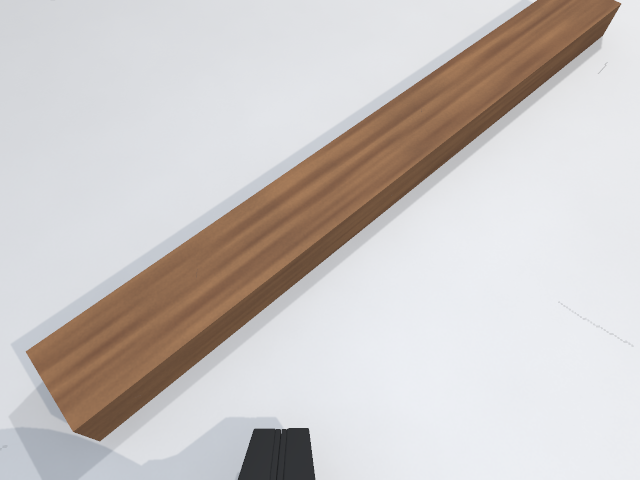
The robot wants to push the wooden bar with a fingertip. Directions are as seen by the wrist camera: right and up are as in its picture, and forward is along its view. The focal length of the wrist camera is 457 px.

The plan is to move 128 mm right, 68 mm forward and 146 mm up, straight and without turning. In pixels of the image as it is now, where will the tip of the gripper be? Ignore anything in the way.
(604, 20)

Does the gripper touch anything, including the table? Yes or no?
No
